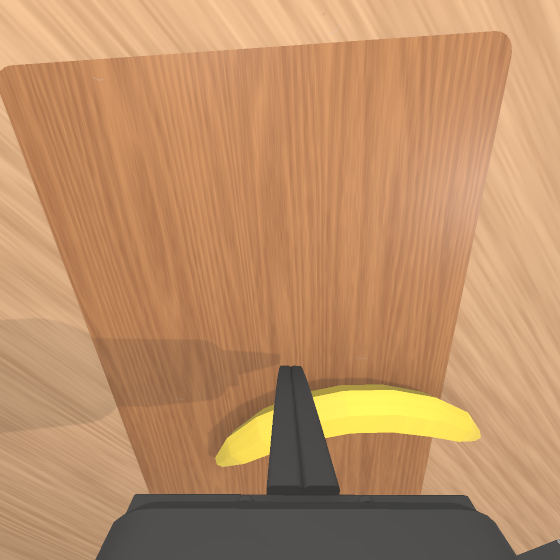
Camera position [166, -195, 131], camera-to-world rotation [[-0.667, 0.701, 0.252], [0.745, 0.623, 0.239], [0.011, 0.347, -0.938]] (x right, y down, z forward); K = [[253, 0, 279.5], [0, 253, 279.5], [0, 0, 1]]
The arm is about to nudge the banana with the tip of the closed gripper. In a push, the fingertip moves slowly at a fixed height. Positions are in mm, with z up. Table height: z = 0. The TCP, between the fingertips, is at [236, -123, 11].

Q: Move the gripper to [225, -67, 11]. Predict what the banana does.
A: It slides, and turns clockwise by about 15° (seen from above).
